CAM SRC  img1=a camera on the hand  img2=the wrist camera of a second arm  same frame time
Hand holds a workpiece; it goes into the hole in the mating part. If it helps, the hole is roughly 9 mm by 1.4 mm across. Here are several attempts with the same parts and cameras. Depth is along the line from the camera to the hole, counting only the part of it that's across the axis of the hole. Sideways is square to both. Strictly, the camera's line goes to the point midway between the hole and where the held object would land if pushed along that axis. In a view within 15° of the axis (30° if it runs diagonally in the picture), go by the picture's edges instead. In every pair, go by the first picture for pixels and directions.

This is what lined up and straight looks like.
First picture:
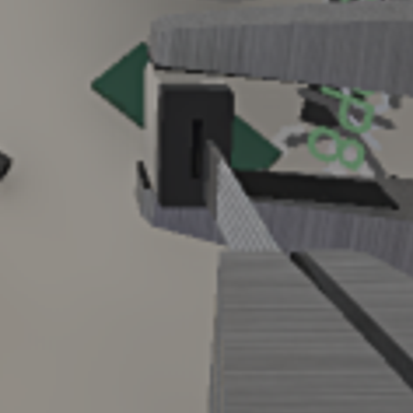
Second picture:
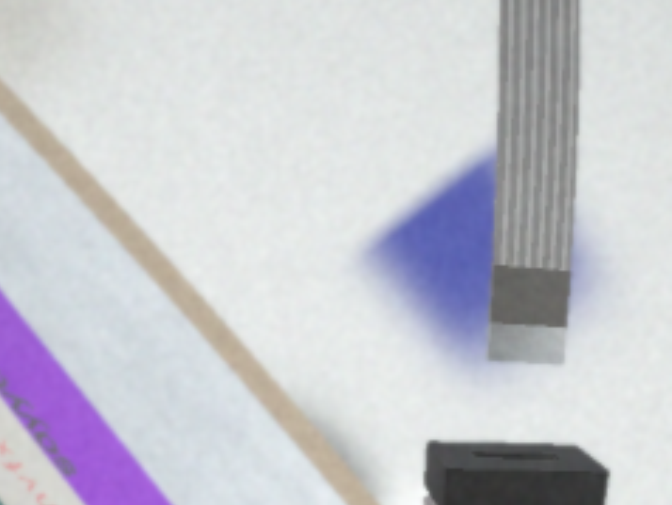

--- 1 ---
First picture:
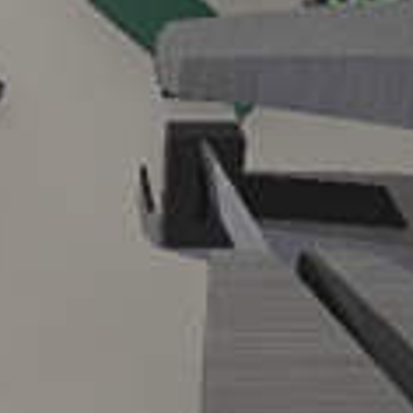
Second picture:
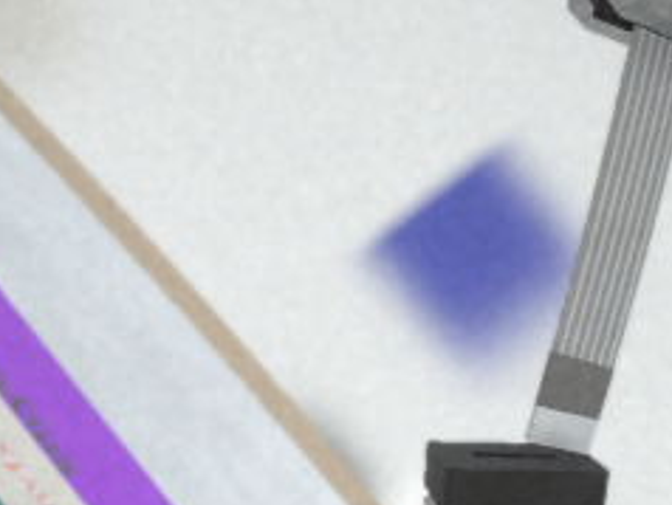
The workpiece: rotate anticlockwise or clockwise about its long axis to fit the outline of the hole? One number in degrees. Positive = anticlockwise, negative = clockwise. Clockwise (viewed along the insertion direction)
-12
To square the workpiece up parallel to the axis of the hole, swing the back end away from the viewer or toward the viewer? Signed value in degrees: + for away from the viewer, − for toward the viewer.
+11
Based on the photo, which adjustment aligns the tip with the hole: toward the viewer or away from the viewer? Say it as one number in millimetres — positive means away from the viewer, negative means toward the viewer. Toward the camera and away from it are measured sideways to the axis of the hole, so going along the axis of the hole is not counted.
+4.3
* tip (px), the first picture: (207, 169)
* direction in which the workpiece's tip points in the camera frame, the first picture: [-0.01, -0.44, 0.90]

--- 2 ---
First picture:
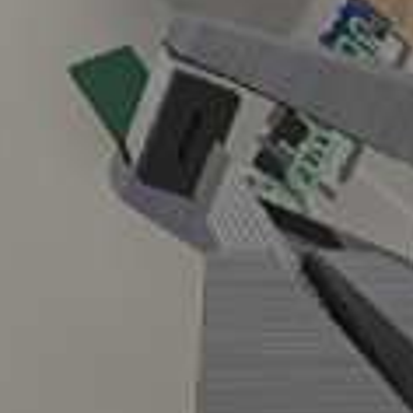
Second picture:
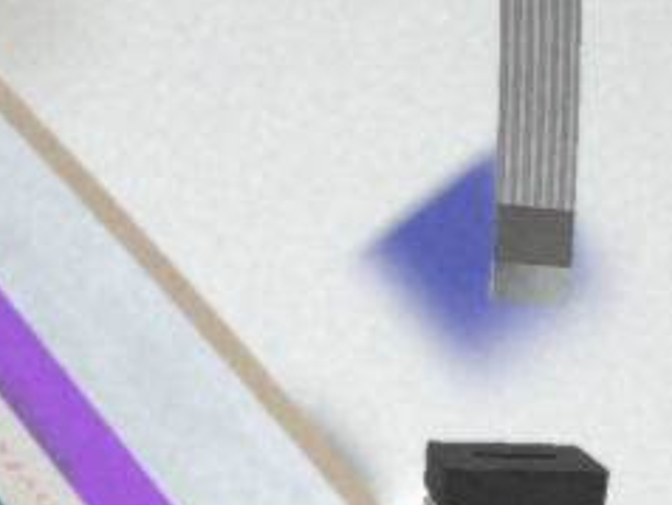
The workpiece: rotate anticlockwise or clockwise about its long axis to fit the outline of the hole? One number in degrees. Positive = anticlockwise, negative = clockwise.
0
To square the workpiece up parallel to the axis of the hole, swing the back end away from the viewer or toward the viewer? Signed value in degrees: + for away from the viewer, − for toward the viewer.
0
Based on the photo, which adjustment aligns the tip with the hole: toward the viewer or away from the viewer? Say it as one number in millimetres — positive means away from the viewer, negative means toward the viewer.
0.0
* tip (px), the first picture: (207, 169)
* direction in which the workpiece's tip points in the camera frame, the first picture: [-0.01, -0.44, 0.90]

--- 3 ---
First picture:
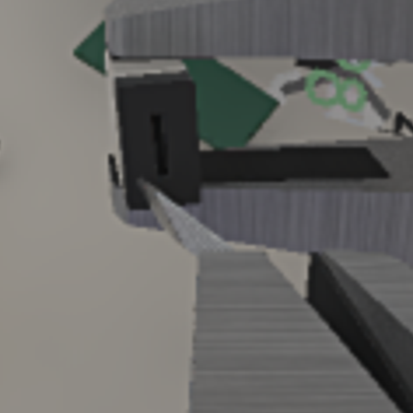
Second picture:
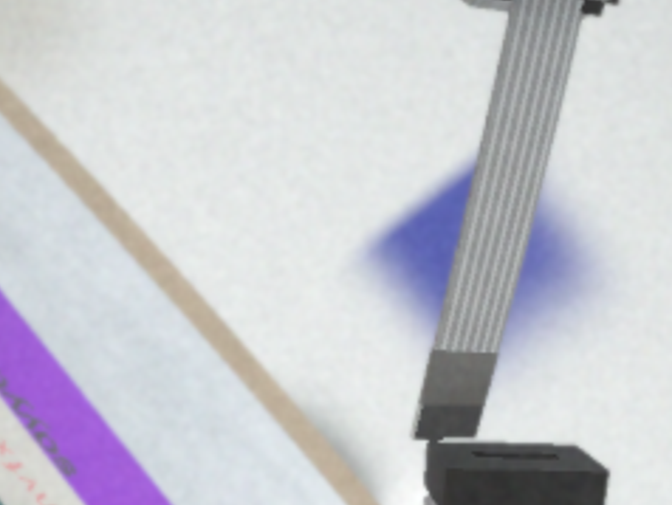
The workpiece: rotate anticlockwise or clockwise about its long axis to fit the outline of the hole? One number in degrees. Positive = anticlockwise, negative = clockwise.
-23
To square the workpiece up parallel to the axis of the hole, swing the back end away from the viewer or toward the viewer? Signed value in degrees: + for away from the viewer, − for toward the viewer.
+6
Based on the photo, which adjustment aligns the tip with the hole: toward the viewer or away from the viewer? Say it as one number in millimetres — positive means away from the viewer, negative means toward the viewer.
-7.2
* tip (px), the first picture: (152, 204)
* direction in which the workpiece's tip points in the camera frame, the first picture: [-0.16, -0.34, 0.93]

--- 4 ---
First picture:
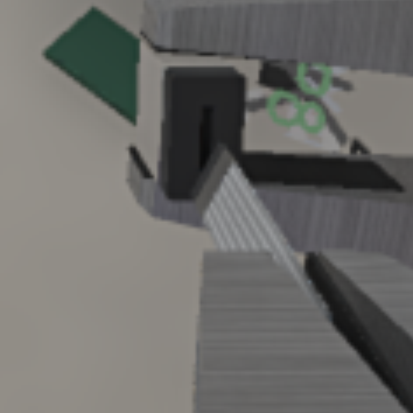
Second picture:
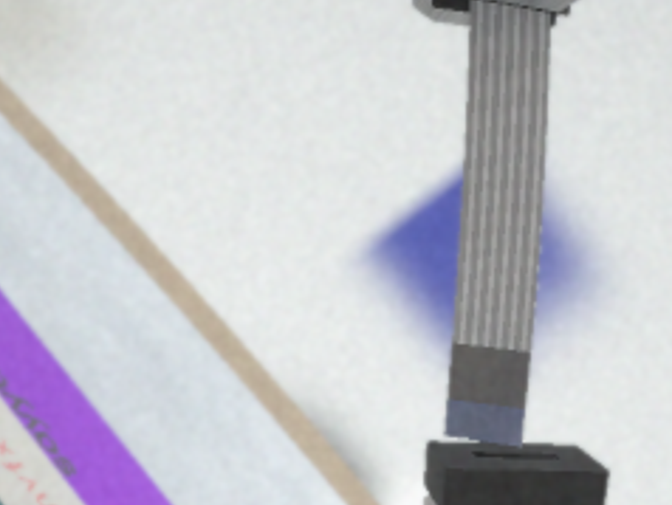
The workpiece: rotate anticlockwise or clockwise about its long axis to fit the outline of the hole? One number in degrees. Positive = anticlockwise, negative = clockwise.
+26
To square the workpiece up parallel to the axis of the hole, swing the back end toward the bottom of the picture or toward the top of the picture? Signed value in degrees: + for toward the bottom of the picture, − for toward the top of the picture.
+3
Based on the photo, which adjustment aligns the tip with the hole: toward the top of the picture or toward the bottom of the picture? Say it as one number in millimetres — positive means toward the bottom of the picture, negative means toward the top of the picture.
-3.9
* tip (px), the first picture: (207, 169)
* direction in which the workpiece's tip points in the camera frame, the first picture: [-0.01, -0.44, 0.90]

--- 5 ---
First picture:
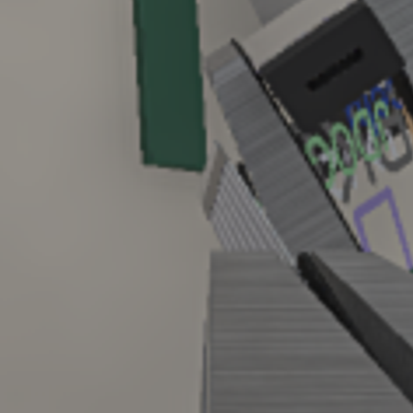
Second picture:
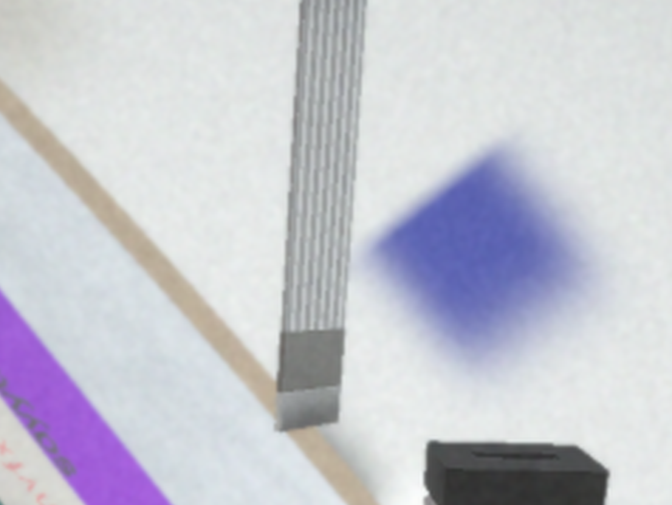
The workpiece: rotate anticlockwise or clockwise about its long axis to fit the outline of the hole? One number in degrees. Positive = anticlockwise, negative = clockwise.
-40
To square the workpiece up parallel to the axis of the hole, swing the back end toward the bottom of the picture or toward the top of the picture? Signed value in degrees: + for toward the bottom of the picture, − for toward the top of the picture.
+2
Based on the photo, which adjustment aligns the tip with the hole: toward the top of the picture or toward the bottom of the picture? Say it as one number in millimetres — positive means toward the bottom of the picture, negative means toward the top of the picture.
-14.1
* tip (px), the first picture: (207, 169)
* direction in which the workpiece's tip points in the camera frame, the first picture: [-0.01, -0.44, 0.90]
